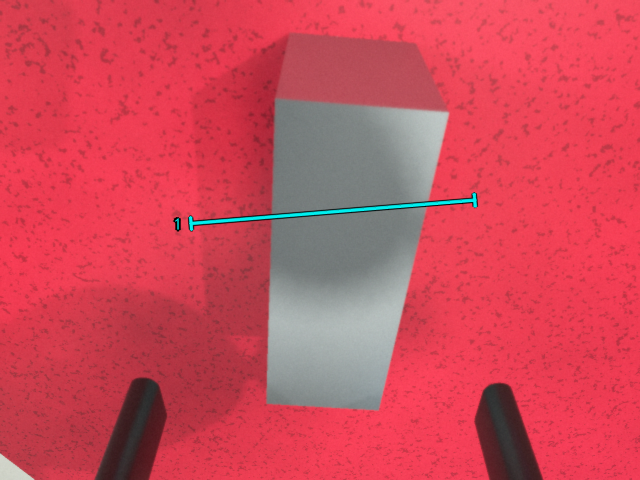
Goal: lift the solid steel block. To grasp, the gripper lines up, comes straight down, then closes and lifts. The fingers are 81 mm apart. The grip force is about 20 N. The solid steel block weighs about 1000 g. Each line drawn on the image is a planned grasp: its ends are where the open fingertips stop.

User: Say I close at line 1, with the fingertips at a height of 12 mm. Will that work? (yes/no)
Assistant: yes
